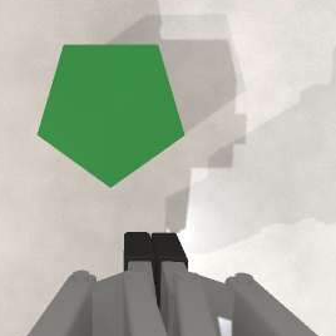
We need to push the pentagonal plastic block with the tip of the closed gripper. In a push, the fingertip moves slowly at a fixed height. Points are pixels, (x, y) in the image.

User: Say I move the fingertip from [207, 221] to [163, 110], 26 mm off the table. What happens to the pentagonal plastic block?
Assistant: It slides, and turns counterclockwise by about 40° (seen from above).
